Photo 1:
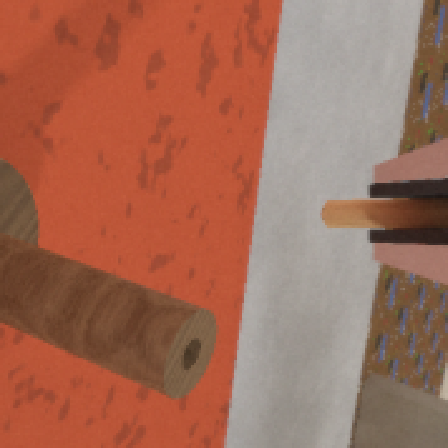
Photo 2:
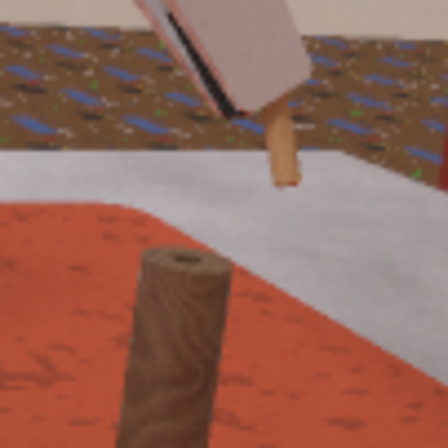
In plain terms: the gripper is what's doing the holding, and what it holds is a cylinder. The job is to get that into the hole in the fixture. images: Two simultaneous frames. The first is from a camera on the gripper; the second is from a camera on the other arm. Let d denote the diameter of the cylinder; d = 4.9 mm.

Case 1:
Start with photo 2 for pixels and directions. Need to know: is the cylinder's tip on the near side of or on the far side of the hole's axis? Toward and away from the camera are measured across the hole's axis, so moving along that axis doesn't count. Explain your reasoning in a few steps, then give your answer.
Photo 2: leading end at (288, 186), hole at (187, 259)
Photo 1: leading end at (327, 214), hole at (191, 354)
Let g be the gap along the axis, d the offset away from photo 2's camera, and s the offset to the right in photo 2
s ≈ 14.4 mm
In photo 2 it looks 14.5 mm out along the axis: 0.97 g + 0.25 d - 0.01 s = 14.5
In photo 1 it looks -30.9 mm across the axis (down is positive): -1.0 d - 0.02 s = -30.9
Solving: g = 7.2 mm, d = 30.6 mm
Answer: Far side
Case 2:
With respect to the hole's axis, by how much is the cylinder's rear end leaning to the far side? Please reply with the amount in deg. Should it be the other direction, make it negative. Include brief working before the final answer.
If it were straight, the cylinder would be seen about 78° from end-on
It's seen about 88° from end-on
Its rear end leans 88 - 78 = 10° to the far side, so its leading end points to the near side
Answer: +10
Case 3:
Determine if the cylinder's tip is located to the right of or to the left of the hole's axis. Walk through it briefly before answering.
Leading end at (288, 186), hole at (187, 259)
Gap along the axis ≈ 7.0 mm
Pushed straight in, it lands at (282, 226)
Its miss has a component of 89.2 px right
Scale that way ≈ 6.21 px/mm
Offset = 89.2 / 6.21 = 14.4 mm
Answer: Right
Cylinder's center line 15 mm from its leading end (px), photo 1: (405, 213)
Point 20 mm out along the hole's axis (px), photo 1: (309, 402)
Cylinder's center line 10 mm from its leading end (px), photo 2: (278, 127)
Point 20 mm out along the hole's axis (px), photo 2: (205, 132)
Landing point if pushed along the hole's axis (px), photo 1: (291, 203)
